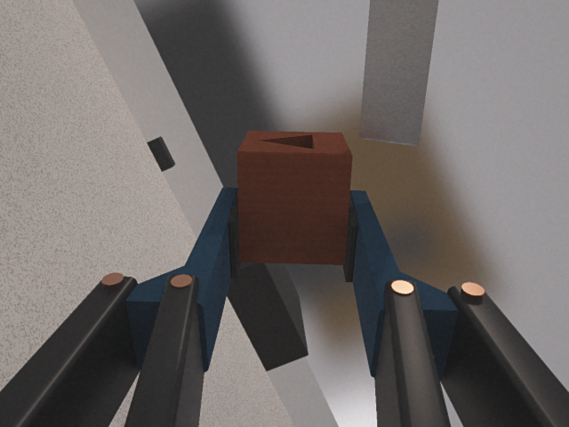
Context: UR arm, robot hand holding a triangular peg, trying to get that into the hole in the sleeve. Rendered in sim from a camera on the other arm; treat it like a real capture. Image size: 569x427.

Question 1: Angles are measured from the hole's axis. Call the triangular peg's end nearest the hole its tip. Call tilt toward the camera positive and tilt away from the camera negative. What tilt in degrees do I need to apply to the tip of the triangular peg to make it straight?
+2°
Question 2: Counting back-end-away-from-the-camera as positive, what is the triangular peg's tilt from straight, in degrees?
-2 degrees
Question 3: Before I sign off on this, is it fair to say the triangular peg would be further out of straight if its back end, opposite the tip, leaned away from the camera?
No
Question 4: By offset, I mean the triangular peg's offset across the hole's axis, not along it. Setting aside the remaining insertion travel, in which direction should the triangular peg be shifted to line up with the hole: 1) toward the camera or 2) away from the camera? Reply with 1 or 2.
1
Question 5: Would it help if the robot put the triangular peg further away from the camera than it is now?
No
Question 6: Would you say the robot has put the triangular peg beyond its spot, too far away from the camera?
Yes
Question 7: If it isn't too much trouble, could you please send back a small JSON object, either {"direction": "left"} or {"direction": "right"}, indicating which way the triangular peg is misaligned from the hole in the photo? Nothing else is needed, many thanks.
{"direction": "right"}
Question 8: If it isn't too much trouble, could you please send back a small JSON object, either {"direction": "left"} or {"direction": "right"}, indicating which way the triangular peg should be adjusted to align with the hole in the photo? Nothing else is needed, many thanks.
{"direction": "left"}
